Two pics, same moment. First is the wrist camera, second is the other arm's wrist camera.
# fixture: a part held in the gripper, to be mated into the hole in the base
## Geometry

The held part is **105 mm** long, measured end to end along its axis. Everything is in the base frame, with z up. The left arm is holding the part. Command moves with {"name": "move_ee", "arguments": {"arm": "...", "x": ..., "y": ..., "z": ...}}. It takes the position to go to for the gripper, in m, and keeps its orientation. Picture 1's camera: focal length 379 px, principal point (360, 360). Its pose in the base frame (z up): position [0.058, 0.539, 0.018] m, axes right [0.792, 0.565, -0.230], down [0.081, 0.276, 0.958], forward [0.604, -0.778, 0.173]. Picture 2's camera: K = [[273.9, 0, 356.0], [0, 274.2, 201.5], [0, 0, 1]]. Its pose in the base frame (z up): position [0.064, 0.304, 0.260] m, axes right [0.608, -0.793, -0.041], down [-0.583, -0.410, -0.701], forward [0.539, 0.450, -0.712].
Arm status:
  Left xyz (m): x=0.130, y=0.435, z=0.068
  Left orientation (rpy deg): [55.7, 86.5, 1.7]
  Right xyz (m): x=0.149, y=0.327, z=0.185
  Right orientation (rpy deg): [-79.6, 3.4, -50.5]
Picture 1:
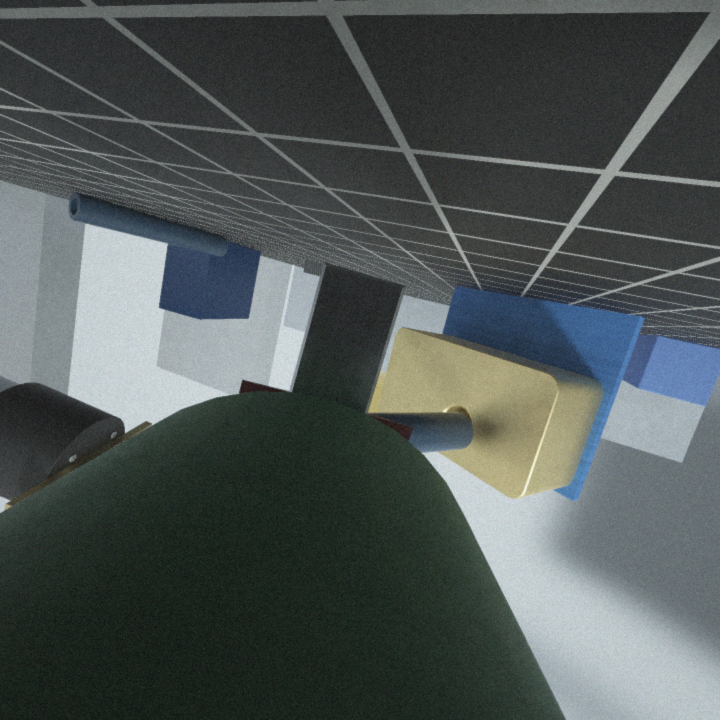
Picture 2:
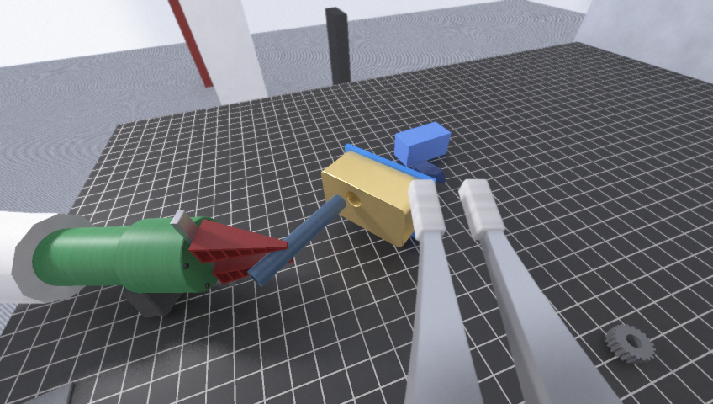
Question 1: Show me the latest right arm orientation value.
[-79.6, 3.4, -50.5]

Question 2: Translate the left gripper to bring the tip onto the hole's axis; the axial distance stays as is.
{"name": "move_ee", "arguments": {"arm": "left", "x": 0.130, "y": 0.426, "z": 0.069}}
